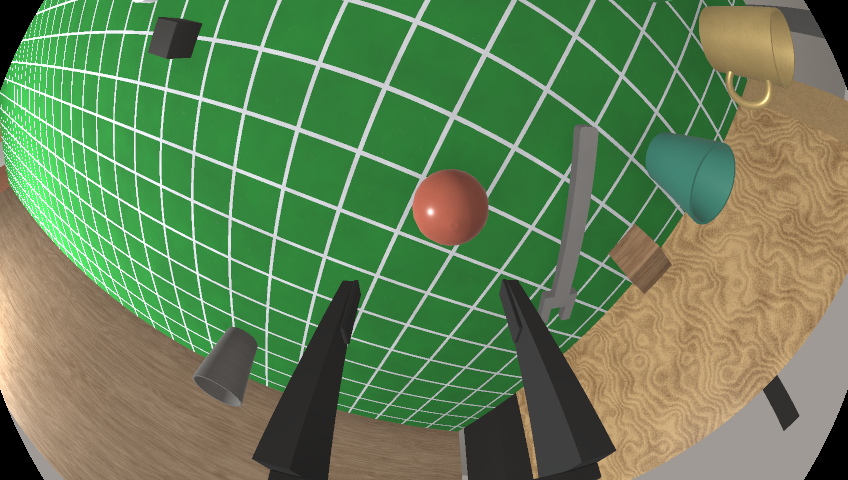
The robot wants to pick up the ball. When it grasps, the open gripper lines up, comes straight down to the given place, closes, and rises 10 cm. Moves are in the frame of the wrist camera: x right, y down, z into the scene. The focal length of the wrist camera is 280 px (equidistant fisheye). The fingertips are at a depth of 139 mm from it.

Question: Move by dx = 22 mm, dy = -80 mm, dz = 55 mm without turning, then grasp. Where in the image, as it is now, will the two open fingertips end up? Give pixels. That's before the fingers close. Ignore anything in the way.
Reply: [408, 161] and [507, 163]

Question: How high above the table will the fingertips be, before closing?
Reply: 33 mm

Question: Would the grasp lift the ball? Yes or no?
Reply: No

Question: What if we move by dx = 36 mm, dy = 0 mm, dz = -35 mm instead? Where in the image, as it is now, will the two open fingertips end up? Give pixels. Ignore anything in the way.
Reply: [433, 304] and [598, 295]

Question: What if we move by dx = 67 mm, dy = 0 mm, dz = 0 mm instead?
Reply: [491, 287] and [605, 280]

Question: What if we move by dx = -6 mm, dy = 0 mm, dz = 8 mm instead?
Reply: [351, 284] and [485, 284]

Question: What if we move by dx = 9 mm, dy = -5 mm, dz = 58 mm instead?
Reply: [390, 266] and [490, 265]

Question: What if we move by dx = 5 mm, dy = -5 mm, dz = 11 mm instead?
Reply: [372, 274] and [503, 273]

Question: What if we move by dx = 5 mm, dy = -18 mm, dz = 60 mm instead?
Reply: [384, 247] and [484, 247]

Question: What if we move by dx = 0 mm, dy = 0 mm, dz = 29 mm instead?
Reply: [370, 279] and [487, 278]

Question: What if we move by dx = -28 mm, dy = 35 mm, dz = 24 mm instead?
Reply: [327, 333] and [442, 337]
